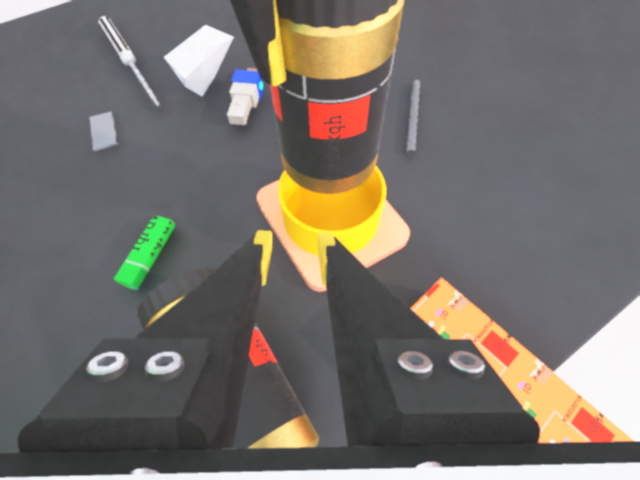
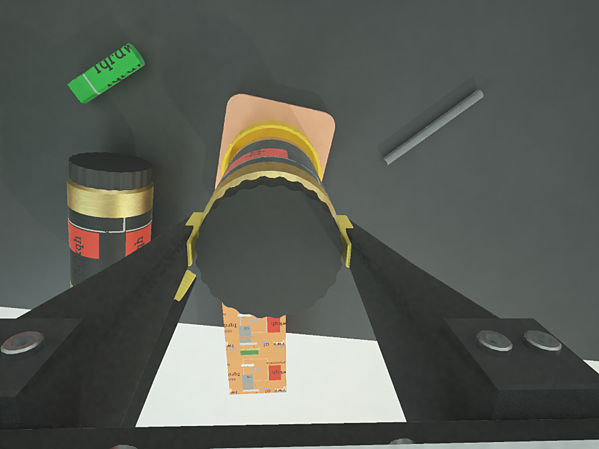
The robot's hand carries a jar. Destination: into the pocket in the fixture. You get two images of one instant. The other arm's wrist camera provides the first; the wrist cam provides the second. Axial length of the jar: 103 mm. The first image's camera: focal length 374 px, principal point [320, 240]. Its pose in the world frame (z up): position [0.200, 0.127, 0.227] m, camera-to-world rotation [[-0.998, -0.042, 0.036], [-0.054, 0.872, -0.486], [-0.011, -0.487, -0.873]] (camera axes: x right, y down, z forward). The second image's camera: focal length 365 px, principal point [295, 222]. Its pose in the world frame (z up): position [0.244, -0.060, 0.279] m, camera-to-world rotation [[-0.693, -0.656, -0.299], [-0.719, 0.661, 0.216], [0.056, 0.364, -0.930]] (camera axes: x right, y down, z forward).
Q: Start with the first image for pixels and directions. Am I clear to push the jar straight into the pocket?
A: Yes. It's lined up and straight, so push it straight in.
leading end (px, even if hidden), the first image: [329, 158]
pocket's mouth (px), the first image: [331, 187]
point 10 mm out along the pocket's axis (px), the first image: [332, 177]
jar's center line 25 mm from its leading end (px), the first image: [329, 124]
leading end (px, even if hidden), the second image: [271, 181]
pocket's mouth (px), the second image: [271, 176]
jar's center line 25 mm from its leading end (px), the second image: [271, 192]
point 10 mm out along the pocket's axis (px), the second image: [271, 179]
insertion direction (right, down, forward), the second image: [-0.06, -0.36, 0.93]
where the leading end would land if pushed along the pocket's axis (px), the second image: [272, 171]
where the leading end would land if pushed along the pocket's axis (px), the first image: [328, 184]

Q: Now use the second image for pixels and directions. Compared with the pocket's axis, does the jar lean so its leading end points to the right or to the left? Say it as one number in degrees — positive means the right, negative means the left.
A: 0
